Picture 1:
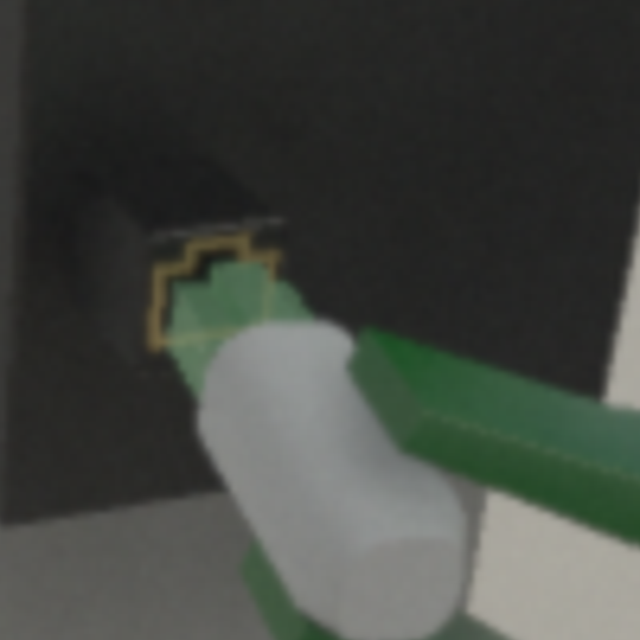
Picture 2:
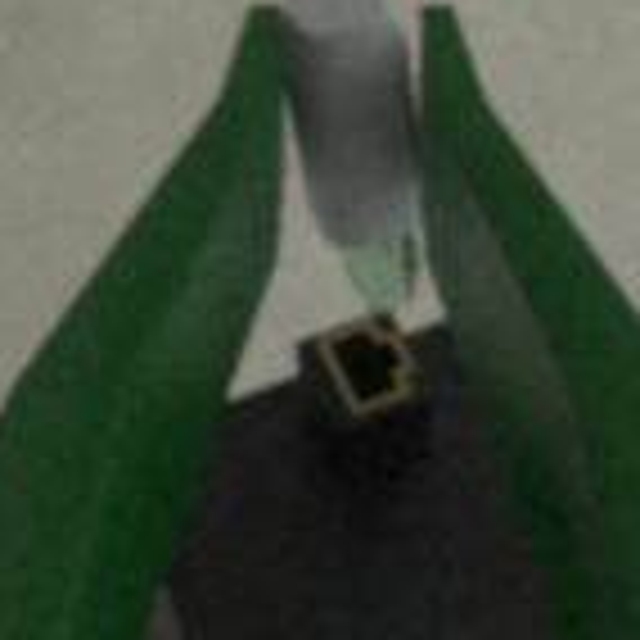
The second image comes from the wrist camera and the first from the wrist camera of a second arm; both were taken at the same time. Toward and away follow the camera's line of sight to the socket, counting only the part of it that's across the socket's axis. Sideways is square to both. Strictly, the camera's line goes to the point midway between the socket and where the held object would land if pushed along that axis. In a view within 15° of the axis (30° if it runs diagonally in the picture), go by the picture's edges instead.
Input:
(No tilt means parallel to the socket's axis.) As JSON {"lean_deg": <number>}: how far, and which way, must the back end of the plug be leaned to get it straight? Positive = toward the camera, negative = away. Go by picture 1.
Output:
{"lean_deg": -2.2}
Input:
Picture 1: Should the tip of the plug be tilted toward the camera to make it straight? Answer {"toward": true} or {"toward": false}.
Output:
{"toward": true}
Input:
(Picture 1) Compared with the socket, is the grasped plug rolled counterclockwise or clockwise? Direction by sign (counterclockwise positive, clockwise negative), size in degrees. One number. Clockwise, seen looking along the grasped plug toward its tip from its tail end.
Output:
-2.0
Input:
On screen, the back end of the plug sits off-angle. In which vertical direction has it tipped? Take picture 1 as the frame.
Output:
Down
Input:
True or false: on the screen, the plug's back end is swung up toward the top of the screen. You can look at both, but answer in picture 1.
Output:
False
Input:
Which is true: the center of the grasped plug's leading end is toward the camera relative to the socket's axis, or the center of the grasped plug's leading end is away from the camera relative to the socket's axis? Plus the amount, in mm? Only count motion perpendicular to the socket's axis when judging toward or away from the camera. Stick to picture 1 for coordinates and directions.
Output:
Toward, 6.2 mm
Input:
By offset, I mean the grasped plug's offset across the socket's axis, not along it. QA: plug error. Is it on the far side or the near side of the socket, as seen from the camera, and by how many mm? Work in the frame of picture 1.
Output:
Near side, 6.2 mm
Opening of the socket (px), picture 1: (213,299)
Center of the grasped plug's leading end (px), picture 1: (227,313)
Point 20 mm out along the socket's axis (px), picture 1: (298,381)
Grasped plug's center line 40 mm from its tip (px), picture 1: (364,532)
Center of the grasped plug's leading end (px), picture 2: (378,283)
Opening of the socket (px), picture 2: (363,365)
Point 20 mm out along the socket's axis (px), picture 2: (364,281)
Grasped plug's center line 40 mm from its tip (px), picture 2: (345,65)
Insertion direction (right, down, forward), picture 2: [0.00, 0.71, 0.71]
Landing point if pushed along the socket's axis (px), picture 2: (377,332)
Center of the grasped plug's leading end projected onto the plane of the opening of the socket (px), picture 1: (177,265)
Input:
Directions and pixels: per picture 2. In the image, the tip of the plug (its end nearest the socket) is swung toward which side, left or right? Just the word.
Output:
right
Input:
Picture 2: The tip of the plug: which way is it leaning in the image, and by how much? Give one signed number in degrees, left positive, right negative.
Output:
-6.9°
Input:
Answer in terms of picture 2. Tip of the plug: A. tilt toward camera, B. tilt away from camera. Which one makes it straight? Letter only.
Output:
B
